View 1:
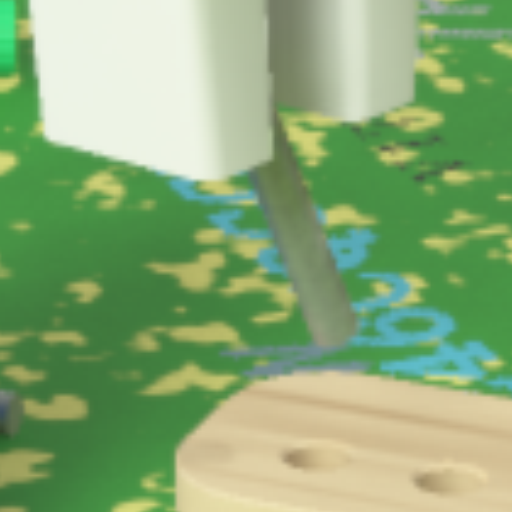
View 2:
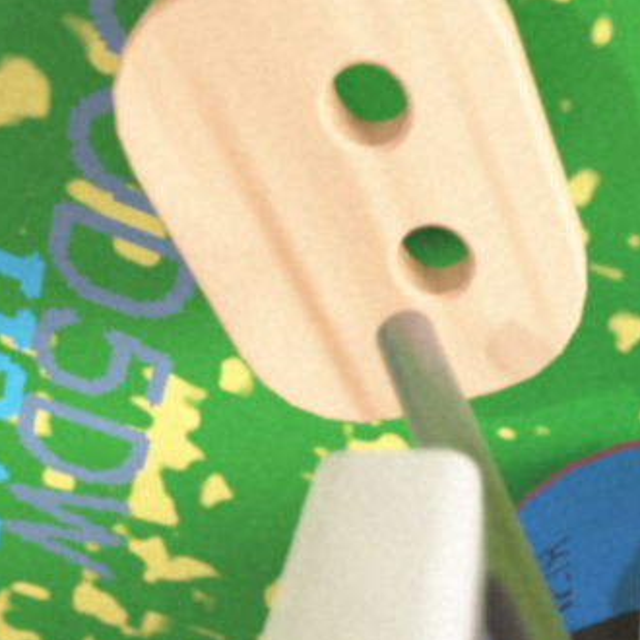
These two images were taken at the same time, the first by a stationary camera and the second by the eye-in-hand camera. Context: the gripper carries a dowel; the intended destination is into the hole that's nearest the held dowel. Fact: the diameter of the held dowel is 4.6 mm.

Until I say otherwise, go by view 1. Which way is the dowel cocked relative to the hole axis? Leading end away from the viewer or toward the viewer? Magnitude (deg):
11° away
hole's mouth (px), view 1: [318, 454]
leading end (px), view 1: [336, 332]
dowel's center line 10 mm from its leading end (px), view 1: [302, 245]
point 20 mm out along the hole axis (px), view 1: [318, 256]
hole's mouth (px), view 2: [432, 264]
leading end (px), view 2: [405, 335]
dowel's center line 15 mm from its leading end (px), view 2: [462, 475]
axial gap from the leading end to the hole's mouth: 12.6 mm
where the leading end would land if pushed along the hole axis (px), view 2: [419, 248]
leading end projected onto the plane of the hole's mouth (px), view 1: [336, 455]
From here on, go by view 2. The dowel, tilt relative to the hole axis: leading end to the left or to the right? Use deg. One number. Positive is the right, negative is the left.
-21
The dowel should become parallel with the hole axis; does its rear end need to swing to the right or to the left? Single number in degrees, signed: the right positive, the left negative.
-21
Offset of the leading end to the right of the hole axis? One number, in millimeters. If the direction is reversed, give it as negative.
-1.2
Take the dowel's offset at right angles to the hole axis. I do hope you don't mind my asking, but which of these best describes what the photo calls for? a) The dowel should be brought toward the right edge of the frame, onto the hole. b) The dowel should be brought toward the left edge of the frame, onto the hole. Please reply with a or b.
a
